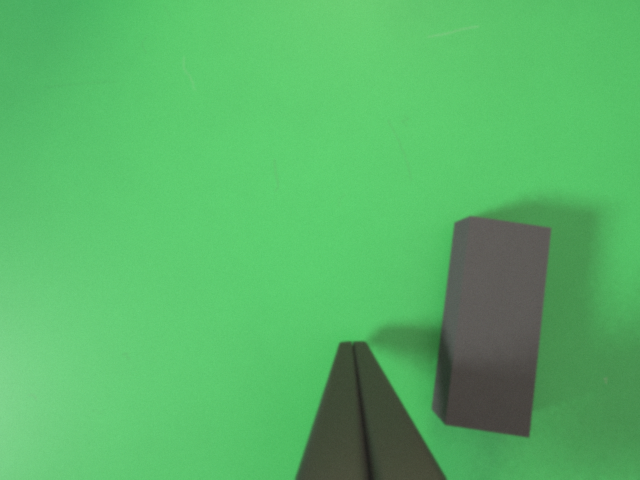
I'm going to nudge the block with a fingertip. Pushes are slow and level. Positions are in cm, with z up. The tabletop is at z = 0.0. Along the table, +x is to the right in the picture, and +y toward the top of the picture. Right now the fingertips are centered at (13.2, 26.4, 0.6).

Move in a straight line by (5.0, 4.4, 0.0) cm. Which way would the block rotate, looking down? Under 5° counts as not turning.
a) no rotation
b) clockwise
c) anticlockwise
b

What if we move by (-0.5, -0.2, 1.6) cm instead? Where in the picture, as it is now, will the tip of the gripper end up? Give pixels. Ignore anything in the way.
(336, 362)
